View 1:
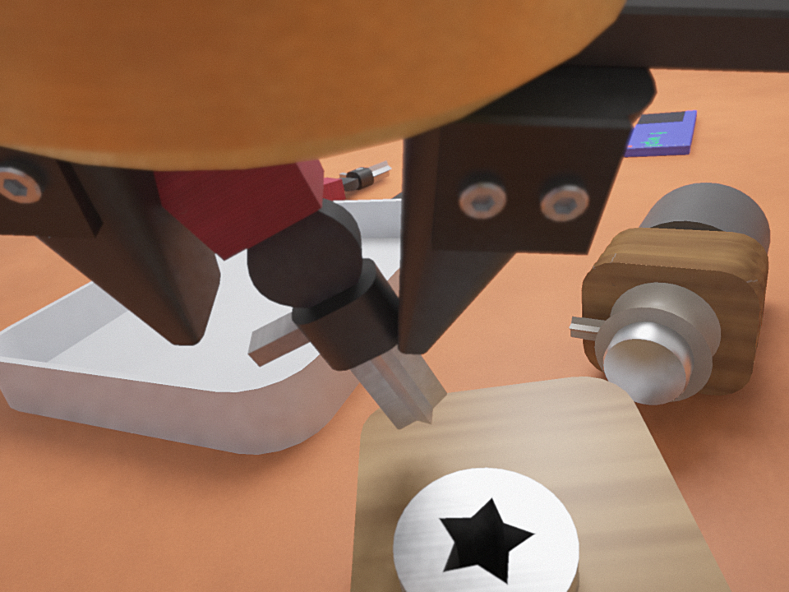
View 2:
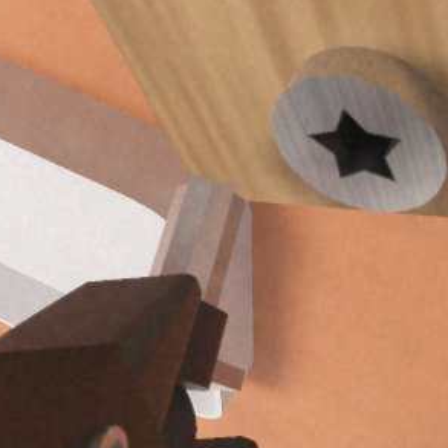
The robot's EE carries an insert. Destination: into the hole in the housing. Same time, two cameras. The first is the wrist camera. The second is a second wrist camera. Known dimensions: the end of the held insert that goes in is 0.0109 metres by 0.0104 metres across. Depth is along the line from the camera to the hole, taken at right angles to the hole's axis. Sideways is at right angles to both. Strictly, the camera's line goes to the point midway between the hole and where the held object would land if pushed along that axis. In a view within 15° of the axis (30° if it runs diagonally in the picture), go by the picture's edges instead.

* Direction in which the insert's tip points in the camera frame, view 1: [0.48, 0.71, 0.51]
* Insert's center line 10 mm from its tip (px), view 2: (195, 247)
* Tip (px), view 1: (419, 407)
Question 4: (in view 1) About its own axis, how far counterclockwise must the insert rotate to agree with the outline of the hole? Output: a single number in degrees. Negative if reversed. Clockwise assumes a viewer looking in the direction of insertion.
-3
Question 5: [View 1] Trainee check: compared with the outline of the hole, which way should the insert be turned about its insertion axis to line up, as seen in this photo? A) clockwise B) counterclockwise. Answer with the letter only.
A
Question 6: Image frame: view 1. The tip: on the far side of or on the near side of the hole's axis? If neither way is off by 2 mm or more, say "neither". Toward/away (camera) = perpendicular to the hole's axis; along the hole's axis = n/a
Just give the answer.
Far side
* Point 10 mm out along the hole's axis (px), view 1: (476, 492)
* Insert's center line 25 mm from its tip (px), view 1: (348, 310)
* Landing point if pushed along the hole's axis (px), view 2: (220, 177)
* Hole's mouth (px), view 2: (357, 149)
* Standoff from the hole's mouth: 2.6 mm
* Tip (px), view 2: (212, 188)
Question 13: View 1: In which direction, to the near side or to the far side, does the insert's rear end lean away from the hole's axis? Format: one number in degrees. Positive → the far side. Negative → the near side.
-3
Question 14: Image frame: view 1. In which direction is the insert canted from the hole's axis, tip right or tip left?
Right
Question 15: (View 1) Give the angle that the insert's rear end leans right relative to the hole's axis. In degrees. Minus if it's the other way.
-19
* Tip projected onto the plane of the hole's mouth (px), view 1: (421, 417)
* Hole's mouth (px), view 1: (483, 539)
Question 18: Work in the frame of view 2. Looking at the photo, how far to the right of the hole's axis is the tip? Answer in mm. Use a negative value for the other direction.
-15.5
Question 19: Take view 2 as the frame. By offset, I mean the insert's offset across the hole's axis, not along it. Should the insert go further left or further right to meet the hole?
right
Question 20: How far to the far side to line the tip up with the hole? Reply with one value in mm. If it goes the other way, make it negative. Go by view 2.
-22.8
